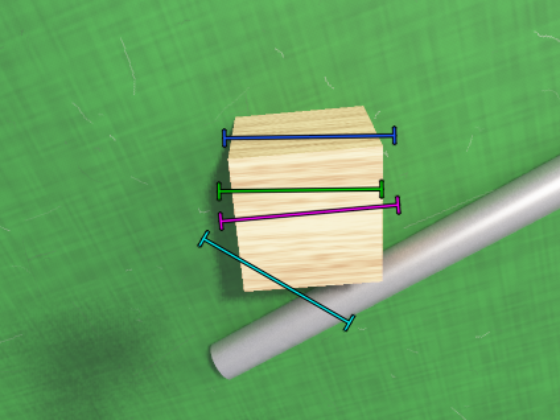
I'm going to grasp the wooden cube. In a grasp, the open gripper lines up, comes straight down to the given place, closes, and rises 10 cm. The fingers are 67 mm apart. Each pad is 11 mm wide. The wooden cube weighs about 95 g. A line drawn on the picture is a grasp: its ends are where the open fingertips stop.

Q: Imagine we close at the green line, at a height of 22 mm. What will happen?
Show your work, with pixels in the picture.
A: Open fingertips: (219, 191) and (381, 189)
Way in: clear.
The fingers overlap it by 32 mm from their tips.
Width at the pads: 54 mm
Once gripped, the pads press on it head-on.
Weight: about 95 g
Center of mass: (305, 195), 1 mm horizontally from the middle of where it's gripped
The pads can hold that.
Answer: It's held firmly, and lifts cleanly.
